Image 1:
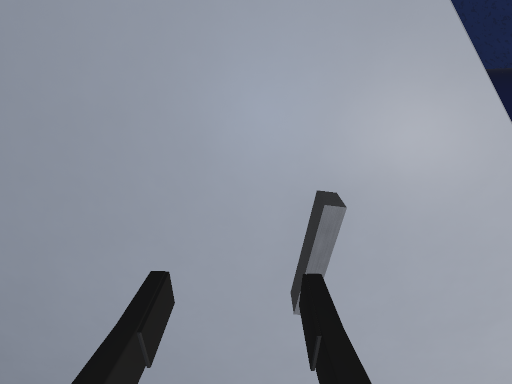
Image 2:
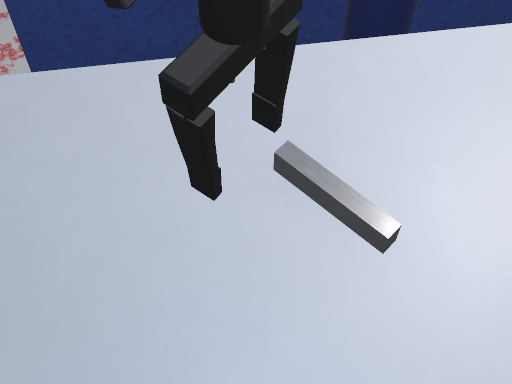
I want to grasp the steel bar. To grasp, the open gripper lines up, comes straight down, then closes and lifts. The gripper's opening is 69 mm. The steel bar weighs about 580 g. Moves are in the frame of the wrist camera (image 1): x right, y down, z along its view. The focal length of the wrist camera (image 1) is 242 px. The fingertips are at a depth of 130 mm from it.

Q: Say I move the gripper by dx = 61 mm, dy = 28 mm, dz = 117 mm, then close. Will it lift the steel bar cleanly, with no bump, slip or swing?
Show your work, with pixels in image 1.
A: Open fingertips: [271, 269] and [339, 270]
Their height above the table: 17 mm
Way in: clear.
The fingers overlap it by 12 mm from their tips.
Width at the pads: 21 mm
Once gripped, the pads press on it head-on.
Weight: about 580 g
Center of mass: [313, 257], 15 mm horizontally from the middle of where it's gripped
The pads can hold that.
Answer: Yes

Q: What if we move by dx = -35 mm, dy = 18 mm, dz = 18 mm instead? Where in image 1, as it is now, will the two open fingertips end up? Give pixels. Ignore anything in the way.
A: [126, 305] and [238, 307]

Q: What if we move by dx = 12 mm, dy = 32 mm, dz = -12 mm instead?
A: [188, 360] and [328, 363]

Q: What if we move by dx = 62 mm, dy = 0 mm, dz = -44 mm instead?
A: [302, 335] and [496, 339]

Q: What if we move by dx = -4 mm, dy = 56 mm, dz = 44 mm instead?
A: [187, 340] and [283, 342]

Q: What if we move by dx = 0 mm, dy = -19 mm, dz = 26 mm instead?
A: [186, 241] and [293, 243]

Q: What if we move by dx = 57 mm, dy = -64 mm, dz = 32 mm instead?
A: [273, 173] and [376, 175]

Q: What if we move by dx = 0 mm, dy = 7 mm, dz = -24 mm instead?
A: [153, 325] and [310, 328]

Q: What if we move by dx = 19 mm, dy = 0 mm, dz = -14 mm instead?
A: [201, 298] and [344, 301]
